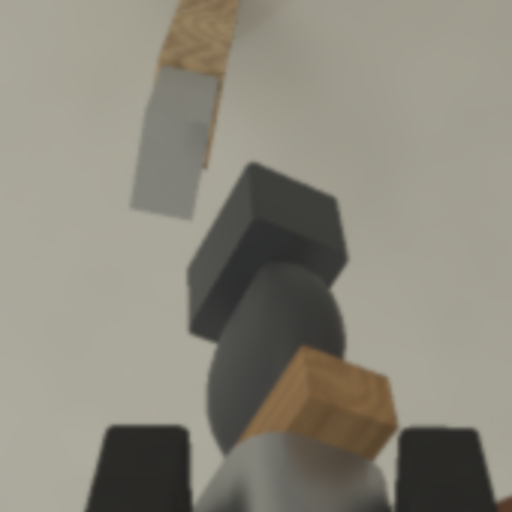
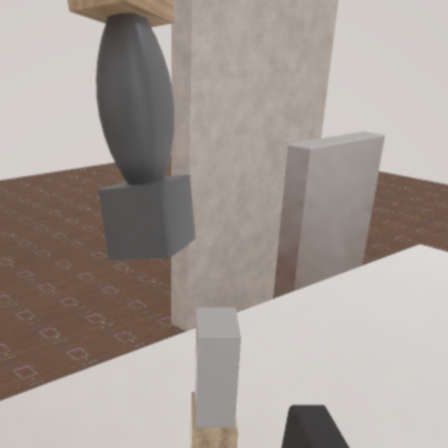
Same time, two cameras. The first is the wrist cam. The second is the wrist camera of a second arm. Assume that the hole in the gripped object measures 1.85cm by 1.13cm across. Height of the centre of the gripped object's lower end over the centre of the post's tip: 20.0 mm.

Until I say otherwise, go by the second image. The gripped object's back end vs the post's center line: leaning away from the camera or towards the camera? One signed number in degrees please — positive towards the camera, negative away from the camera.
-8
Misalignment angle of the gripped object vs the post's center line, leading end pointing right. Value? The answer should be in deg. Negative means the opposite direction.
6
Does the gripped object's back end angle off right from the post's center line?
no
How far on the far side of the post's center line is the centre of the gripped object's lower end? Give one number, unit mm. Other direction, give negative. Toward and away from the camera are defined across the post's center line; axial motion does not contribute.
0.3
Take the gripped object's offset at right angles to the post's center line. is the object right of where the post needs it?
no
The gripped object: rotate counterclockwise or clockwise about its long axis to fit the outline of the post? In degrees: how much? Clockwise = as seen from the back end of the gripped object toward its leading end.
counterclockwise, 16°
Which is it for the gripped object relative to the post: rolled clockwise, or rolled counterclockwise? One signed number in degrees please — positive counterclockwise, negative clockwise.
-16
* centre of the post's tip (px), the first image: [169, 167]
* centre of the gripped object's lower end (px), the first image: [261, 235]
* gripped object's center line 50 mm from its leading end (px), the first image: [282, 445]
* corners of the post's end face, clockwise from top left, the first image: [145, 110], [210, 124], [192, 221], [129, 208]
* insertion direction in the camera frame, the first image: [-0.08, -0.48, 0.87]
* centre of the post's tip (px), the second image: [217, 321]
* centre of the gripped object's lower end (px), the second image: [154, 249]
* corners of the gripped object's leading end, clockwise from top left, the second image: [107, 261], [140, 242], [196, 239], [170, 258]
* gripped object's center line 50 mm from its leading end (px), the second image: [128, 24]
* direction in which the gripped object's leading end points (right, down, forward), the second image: [0.11, 0.92, 0.37]
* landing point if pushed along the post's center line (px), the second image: [155, 320]
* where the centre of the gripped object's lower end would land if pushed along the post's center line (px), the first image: [264, 190]
